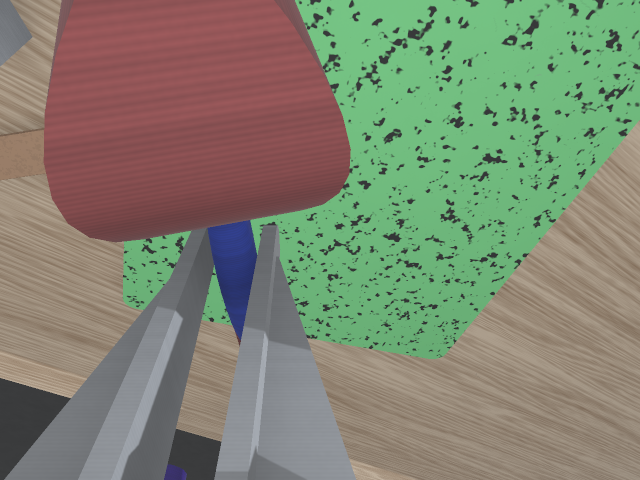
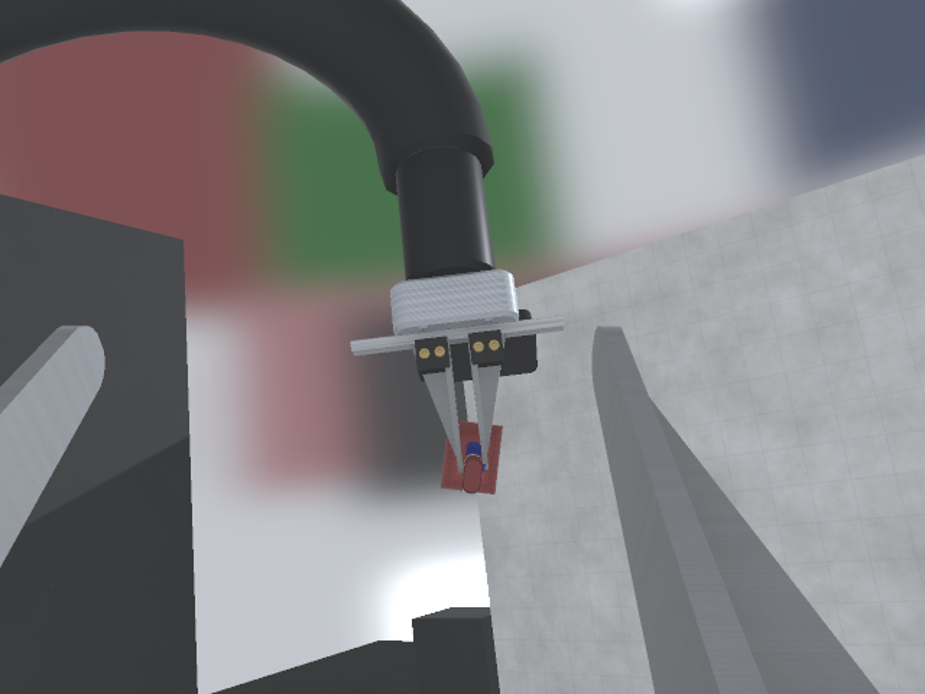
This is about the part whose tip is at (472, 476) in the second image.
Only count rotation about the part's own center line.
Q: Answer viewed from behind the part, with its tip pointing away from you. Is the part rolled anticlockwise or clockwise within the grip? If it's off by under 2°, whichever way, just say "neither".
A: anticlockwise
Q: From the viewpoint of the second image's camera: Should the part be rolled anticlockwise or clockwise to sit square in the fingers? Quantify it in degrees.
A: anticlockwise, 14°
